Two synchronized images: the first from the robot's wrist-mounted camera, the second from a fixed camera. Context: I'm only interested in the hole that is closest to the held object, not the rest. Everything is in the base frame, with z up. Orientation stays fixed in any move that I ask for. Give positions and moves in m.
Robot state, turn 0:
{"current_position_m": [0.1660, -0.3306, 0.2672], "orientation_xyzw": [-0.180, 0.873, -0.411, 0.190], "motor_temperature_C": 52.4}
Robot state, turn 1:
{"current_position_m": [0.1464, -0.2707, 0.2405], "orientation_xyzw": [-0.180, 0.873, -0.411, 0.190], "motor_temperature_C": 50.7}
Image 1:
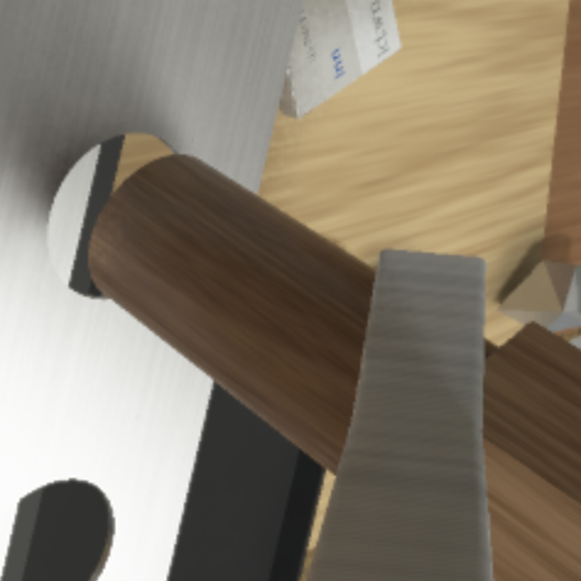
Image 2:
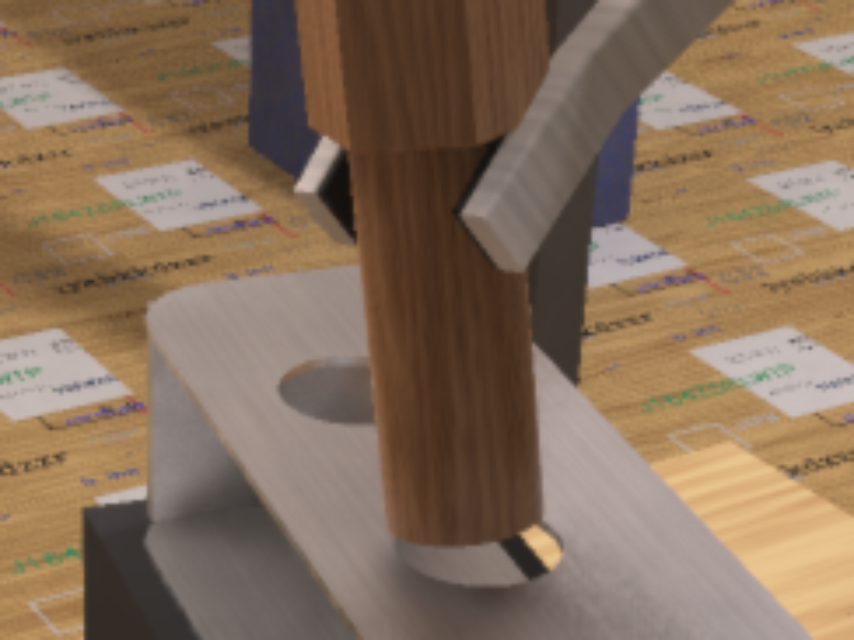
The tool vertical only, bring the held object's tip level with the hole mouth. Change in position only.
[0.0000, 0.0000, -0.0050]

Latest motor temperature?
50.7 C

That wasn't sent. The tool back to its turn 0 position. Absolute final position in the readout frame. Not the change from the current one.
[0.1660, -0.3306, 0.2672]

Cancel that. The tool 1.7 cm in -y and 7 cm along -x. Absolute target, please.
[0.0764, -0.2877, 0.2405]
